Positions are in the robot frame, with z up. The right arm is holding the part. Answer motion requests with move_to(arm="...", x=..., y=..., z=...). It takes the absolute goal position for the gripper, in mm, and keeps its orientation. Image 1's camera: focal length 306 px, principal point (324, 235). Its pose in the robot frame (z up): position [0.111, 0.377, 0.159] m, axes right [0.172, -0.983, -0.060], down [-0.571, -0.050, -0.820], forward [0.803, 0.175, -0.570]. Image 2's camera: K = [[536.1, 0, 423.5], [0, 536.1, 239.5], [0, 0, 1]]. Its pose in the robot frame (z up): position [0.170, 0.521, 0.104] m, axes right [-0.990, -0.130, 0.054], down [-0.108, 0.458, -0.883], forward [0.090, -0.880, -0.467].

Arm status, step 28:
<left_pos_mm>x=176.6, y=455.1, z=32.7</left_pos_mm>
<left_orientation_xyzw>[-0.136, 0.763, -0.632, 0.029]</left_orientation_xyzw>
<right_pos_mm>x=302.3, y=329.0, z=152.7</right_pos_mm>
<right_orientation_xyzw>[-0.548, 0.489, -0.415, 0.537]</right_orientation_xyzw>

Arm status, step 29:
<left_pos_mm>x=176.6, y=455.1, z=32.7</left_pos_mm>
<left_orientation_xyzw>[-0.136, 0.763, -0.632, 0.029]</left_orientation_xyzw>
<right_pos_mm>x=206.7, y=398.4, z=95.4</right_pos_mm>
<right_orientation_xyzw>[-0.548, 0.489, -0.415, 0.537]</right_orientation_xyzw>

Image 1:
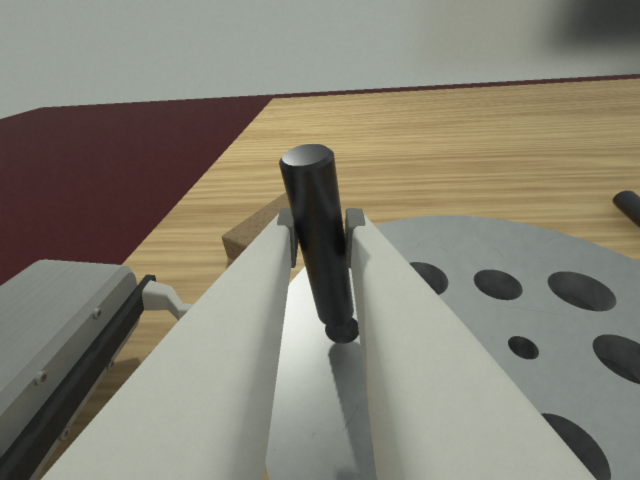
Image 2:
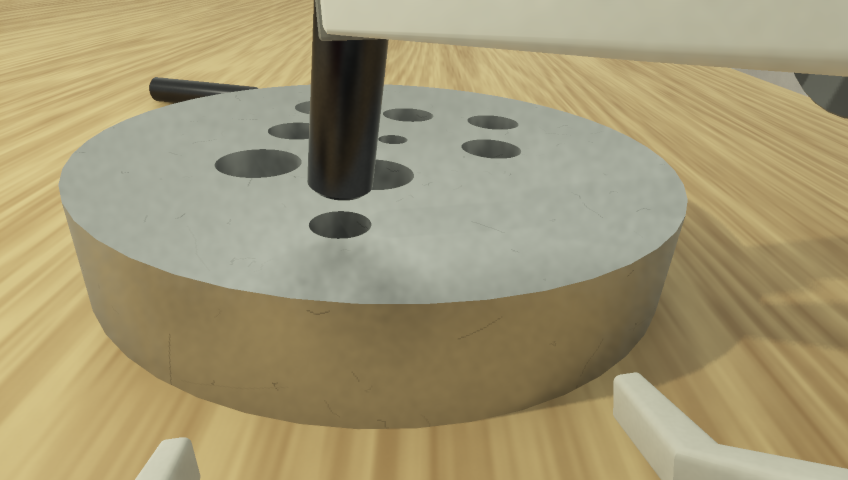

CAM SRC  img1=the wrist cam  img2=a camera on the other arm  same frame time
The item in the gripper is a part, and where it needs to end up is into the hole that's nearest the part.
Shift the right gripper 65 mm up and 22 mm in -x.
move_to(arm="right", x=184.7, y=398.4, z=160.4)

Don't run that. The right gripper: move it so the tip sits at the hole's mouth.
move_to(arm="right", x=207.6, y=395.8, z=83.3)
